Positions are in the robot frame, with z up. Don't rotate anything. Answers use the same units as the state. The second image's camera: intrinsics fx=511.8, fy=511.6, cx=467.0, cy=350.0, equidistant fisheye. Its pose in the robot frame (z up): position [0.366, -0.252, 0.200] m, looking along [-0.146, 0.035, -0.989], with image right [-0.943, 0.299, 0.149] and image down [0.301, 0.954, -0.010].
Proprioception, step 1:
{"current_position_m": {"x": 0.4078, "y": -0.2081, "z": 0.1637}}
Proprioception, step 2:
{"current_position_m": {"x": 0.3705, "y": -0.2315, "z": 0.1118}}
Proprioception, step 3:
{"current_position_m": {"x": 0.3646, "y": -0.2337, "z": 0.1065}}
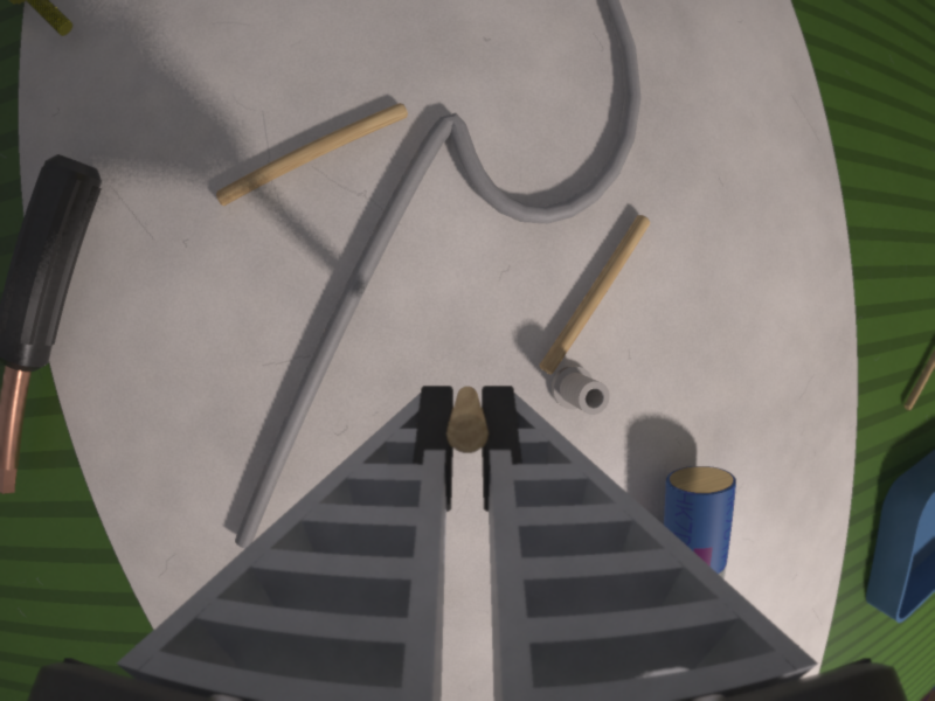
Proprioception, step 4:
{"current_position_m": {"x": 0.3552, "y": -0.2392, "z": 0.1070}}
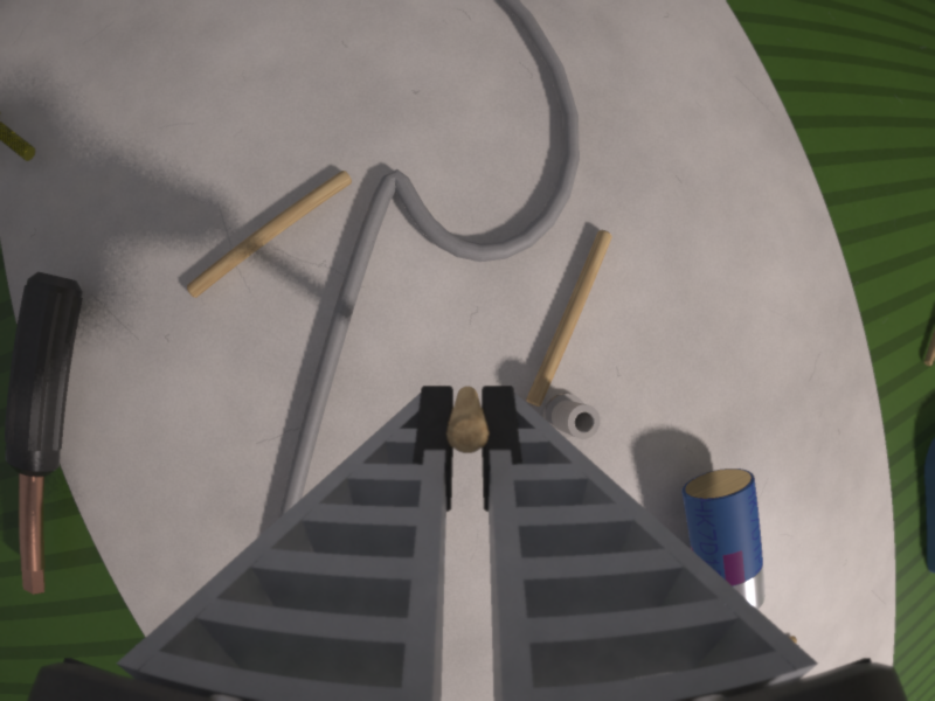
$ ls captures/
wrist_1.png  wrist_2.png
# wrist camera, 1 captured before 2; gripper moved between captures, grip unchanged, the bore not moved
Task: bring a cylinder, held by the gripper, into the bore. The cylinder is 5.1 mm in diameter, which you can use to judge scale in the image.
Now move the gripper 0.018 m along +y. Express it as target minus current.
{"x": 0.0000, "y": 0.0180, "z": 0.0000}
